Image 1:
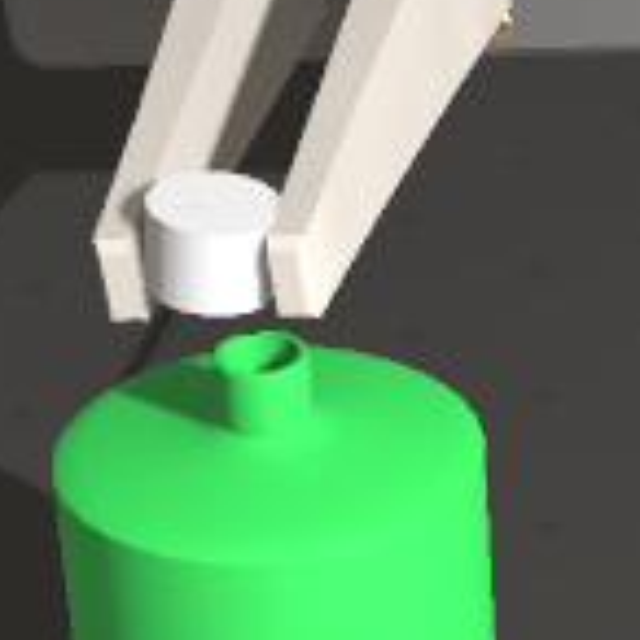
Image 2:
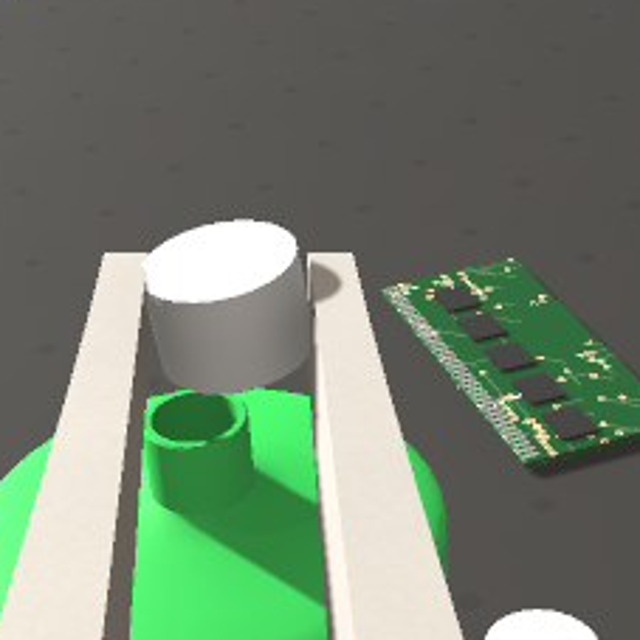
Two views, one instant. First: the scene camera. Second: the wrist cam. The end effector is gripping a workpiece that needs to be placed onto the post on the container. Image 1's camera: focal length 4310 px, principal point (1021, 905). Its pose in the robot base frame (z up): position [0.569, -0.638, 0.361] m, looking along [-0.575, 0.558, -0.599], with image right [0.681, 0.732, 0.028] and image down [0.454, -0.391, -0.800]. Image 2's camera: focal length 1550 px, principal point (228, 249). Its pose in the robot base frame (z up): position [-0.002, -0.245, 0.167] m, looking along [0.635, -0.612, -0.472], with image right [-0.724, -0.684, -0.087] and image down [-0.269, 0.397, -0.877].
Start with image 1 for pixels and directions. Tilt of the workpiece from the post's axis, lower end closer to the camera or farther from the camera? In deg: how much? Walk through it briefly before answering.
If it were straight, the workpiece would be seen about 62° from end-on
It's seen about 60° from end-on
Its upper end leans 62 - 60 = 2° closer to the camera, so its lower end points farther from the camera
Answer: Farther, 2°
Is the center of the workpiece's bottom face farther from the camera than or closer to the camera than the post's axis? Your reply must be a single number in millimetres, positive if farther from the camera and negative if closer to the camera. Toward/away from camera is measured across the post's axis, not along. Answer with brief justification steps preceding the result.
Image 1: lower end at (212, 284), post at (260, 352)
Image 2: lower end at (238, 351), post at (194, 416)
Let g be the gap along the axis, d the offset away from image 1's camera, and s the offset to the right in image 1
s ≈ -5.7 mm
In image 1 it looks 9.9 mm out along the axis: 0.87 g + 0.49 d = 9.9
In image 2 it looks 7.1 mm out along the axis: 0.83 g - 0.55 d - 0.09 s = 7.1
Solving: g = 9.8 mm, d = 2.8 mm
Answer: 2.8
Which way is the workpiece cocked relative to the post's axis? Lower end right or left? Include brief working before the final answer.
Lower end at (212, 284)
10 mm back along its center line: (213, 220)
If it were straight, that would be at (206, 219)
The difference has a component of 7.7 px right
At about 7.41 px/mm, that's 7.7 / 7.41 = 1.0 mm
Its upper end leans asin(1.0 / 10) = 6° that way, so its lower end points left
Answer: Left
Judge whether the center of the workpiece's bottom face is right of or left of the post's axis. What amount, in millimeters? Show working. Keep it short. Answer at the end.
Lower end at (212, 284), post at (260, 352)
Gap along the axis ≈ 9.8 mm
Pushed straight on, it lands at (218, 345)
Its miss has a component of 41.6 px left
Scale that way ≈ 7.26 px/mm
Offset = 41.6 / 7.26 = 5.7 mm
Answer: Left, 5.7 mm
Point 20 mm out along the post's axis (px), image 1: (249, 225)
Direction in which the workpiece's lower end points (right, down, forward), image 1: [-0.14, 0.79, 0.60]
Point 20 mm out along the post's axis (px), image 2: (177, 275)
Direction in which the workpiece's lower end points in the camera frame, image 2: [0.19, 0.86, 0.47]
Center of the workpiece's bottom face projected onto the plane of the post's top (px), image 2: (245, 419)
